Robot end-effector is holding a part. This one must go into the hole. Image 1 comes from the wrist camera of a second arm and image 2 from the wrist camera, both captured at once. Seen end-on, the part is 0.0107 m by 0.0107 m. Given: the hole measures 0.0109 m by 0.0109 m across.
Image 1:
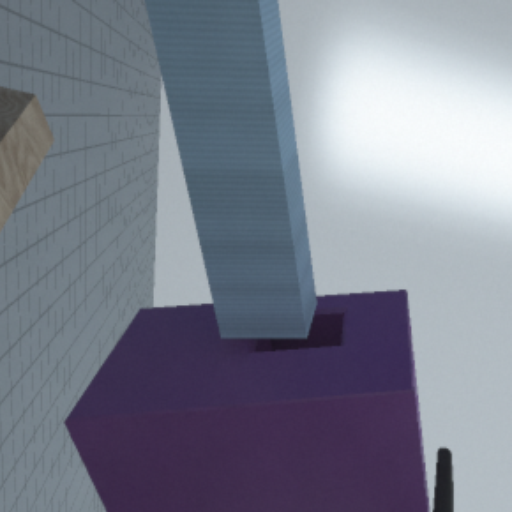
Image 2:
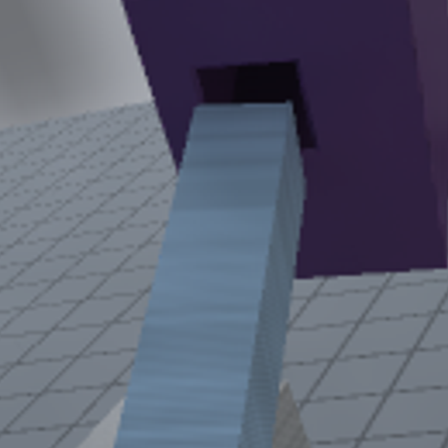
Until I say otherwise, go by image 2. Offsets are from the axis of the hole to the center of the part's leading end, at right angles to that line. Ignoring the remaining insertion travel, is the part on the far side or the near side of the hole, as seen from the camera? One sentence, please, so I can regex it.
It is on the far side.
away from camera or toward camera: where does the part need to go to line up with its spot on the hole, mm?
toward camera, 4 mm
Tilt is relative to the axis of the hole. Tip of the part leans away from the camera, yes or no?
Yes
